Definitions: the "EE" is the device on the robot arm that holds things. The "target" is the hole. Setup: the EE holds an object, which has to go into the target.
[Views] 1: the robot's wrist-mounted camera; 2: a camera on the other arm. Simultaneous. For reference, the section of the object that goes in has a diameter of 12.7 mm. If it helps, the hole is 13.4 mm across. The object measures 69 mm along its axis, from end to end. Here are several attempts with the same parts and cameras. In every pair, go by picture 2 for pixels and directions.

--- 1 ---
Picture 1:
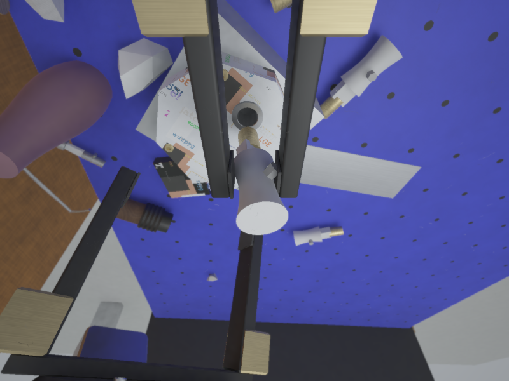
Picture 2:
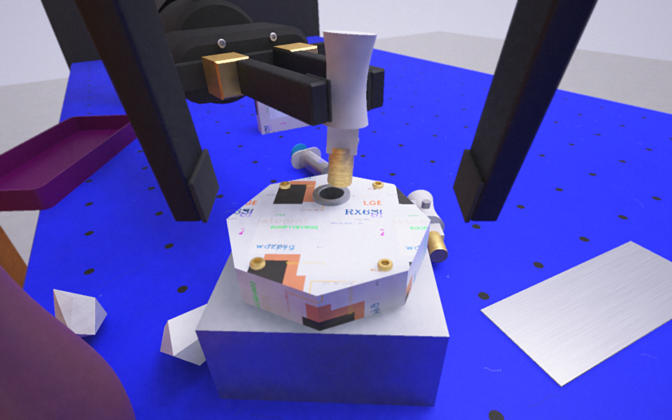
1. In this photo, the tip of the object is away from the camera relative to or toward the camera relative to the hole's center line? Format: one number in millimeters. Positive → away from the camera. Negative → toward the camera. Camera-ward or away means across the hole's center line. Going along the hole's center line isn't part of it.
-5.7
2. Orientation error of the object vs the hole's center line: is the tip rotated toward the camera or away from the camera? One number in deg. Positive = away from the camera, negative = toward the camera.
-4
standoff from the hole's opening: 9.2 mm

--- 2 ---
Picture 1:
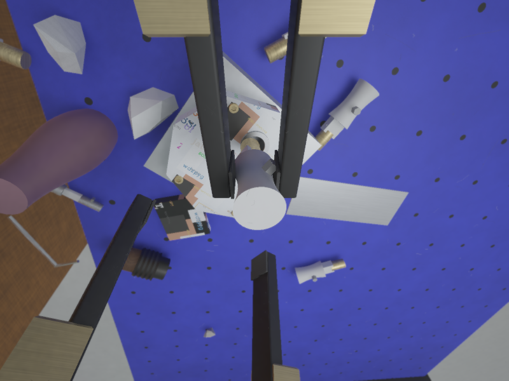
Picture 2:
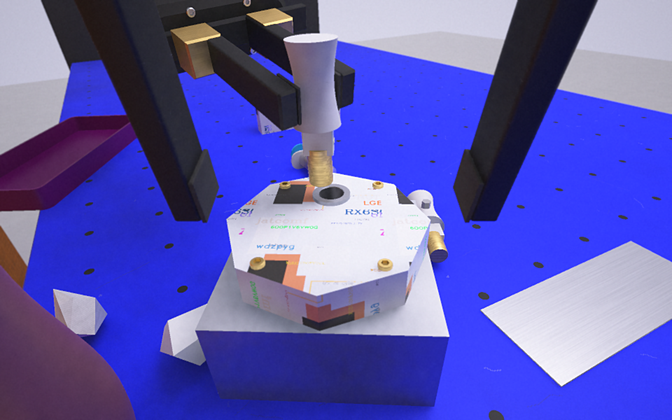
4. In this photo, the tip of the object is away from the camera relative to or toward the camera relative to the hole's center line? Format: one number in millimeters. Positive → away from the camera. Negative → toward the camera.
-0.2
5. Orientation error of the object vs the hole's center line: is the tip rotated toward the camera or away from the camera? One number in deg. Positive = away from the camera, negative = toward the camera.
1
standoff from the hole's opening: 7.4 mm

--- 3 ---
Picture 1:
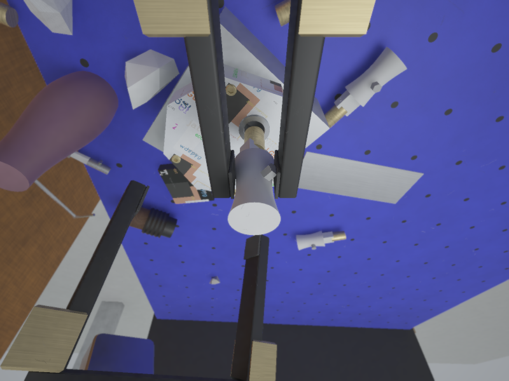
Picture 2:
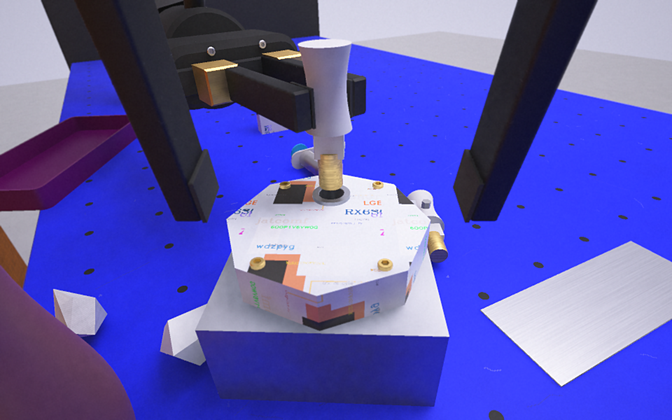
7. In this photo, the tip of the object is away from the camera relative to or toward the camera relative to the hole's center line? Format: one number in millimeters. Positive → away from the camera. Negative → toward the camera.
0.0
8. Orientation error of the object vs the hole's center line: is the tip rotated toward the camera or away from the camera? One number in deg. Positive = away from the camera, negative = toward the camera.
0
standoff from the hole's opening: 4.9 mm

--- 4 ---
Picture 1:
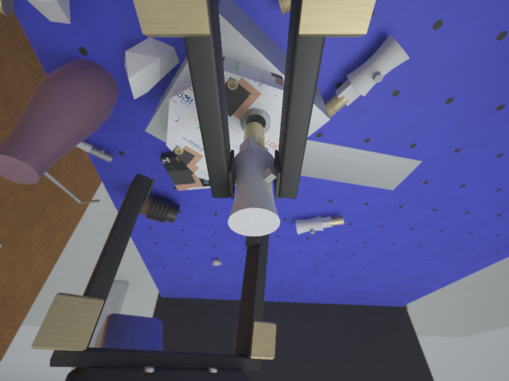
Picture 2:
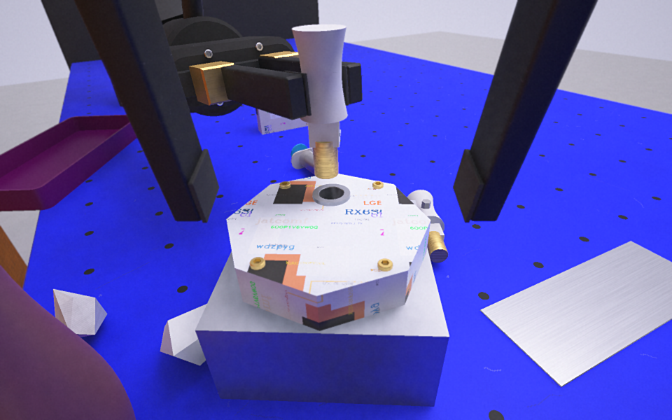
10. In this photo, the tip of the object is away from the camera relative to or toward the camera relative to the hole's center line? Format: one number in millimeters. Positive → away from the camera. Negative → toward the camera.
1.4
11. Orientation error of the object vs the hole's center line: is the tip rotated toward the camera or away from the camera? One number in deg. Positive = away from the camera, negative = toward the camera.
0
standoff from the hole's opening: 10.8 mm

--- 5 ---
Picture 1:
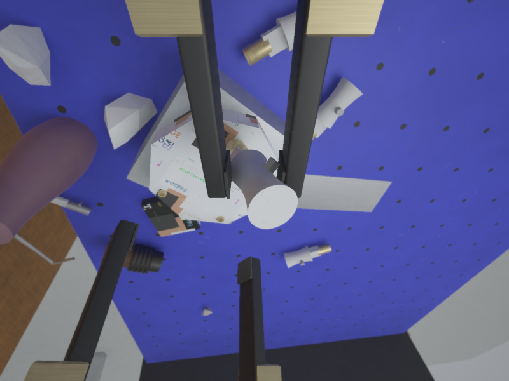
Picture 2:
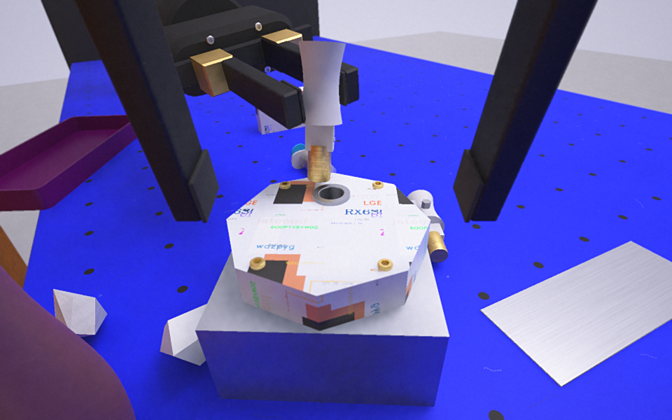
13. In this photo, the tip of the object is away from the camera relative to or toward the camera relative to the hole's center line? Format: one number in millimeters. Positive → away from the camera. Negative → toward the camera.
9.8
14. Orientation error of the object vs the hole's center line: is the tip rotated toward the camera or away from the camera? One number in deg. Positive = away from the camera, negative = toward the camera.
-11
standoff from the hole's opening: 3.4 mm

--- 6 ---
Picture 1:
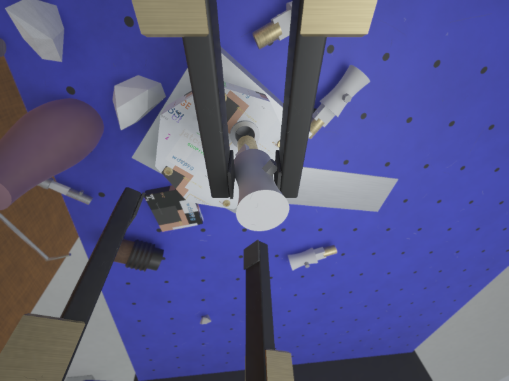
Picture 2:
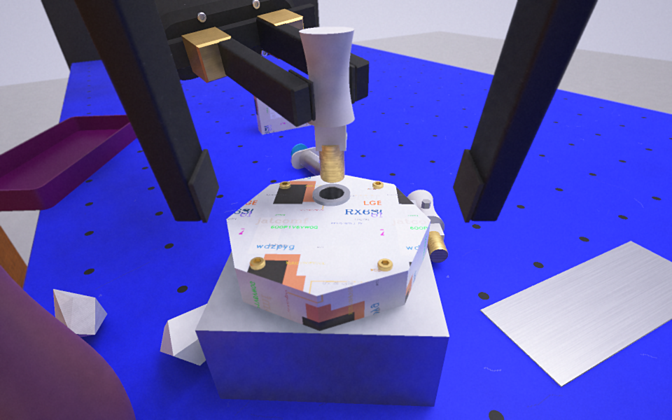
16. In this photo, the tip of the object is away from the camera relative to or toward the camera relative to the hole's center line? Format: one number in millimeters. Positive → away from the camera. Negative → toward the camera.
-1.4
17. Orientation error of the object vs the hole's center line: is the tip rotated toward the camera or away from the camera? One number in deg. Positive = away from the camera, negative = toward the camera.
0
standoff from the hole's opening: 10.1 mm
